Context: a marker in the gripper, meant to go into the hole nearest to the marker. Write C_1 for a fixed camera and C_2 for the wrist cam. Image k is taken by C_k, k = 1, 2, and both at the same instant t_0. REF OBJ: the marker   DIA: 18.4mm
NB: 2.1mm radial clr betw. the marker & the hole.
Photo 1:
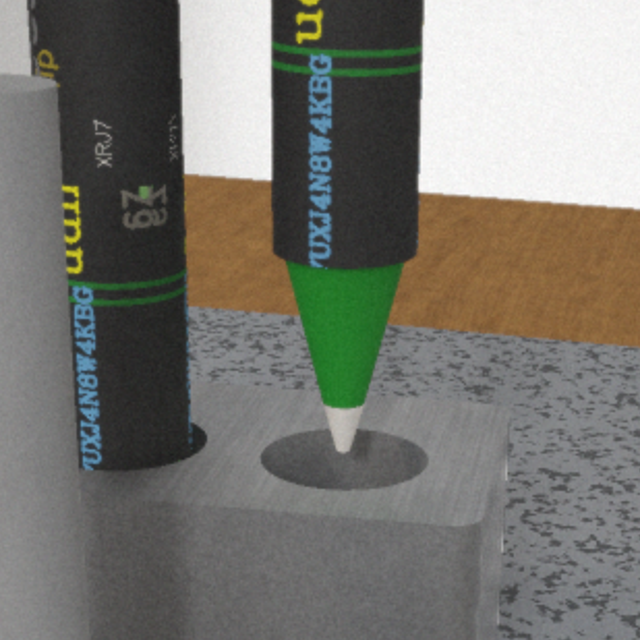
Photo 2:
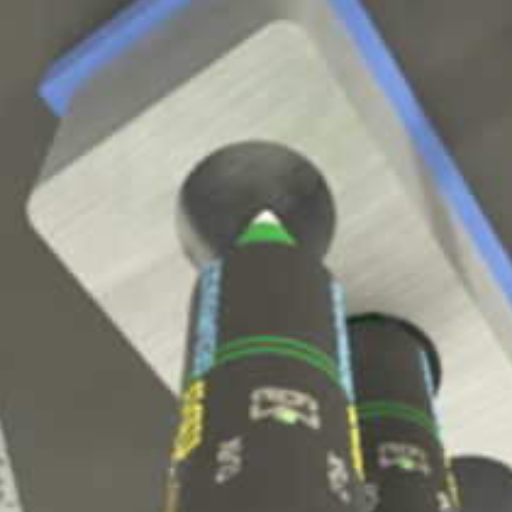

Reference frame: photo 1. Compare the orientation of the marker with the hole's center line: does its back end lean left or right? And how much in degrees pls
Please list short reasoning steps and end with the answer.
Leading end at [343, 449]
50 mm back along its center line: [346, 64]
If it were straight, that would be at [348, 64]
The difference has a component of 1.4 px left
At about 8.28 px/mm, that's 1.4 / 8.28 = 0.2 mm
Its back end leans asin(0.2 / 50) = 0° that way
Answer: 0 degrees
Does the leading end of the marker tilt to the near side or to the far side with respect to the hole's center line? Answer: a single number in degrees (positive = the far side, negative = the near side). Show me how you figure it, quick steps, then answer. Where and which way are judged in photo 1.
Leading end at [343, 449]
50 mm back along its center line: [346, 64]
If it were straight, that would be at [348, 64]
The difference has a component of 0.0 px to the far side
At about 1.13 px/mm, that's 0.0 / 1.13 = 0.0 mm
Its back end leans asin(0.0 / 50) = 0° that way
Answer: 0
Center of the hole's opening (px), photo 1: [344, 458]
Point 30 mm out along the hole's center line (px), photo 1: [347, 239]
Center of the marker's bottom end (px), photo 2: [265, 218]
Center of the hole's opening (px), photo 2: [255, 220]
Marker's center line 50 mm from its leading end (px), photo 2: [266, 415]
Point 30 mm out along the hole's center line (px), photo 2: [253, 323]
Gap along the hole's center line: 1.9 mm
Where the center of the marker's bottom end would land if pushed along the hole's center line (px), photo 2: [265, 213]
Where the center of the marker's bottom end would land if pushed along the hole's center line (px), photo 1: [343, 462]
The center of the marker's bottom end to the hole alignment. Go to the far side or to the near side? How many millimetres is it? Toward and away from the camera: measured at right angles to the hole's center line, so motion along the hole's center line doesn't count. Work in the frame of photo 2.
Far side, 1.1 mm
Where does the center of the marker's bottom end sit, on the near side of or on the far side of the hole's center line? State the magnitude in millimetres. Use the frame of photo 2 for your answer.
Near side, 1.1 mm
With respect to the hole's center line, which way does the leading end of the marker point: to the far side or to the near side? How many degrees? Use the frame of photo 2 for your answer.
0 degrees
